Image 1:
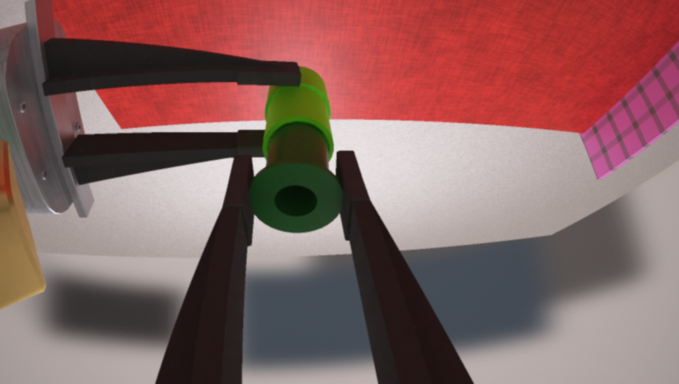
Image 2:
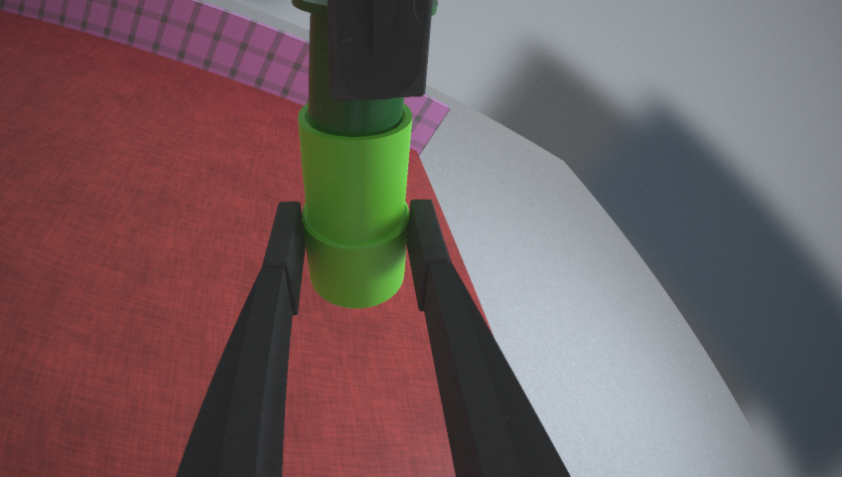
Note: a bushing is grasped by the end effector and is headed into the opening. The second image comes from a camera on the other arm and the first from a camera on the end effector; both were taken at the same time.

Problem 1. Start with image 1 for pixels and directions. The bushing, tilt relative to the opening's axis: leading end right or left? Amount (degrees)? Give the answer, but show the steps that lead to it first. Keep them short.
Leading end at (298, 150)
20 mm back along its center line: (296, 185)
If it were straight, that would be at (299, 183)
The difference has a component of 2.8 px left
At about 3.13 px/mm, that's 2.8 / 3.13 = 0.9 mm
Its rear end leans asin(0.9 / 20) = 3° that way, so its leading end points right
So: right, 3°

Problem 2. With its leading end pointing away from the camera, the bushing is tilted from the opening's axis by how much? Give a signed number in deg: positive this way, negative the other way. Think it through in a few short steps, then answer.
If it were straight, the bushing would be seen about 32° from end-on
It's seen about 35° from end-on
Its rear end leans 35 - 32 = 3° away from the camera, so its leading end points toward the camera
So: -3

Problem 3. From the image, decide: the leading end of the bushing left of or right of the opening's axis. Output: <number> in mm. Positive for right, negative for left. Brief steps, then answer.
Leading end at (298, 150), opening at (298, 148)
Gap along the axis ≈ 0.9 mm
Pushed straight in, it lands at (298, 148)
Its miss has a component of 0.0 px left
Scale that way ≈ 2.71 px/mm
Offset = 0.0 / 2.71 = 0.0 mm
So: 0.0

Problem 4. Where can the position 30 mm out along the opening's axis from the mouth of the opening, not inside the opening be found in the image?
(299, 202)

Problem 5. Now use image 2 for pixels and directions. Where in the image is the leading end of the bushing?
(355, 109)

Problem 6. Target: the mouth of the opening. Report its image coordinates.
(355, 112)

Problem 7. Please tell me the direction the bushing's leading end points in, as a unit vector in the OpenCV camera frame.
[-0.15, 0.71, 0.69]

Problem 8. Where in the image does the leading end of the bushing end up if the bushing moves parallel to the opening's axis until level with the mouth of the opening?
(355, 112)
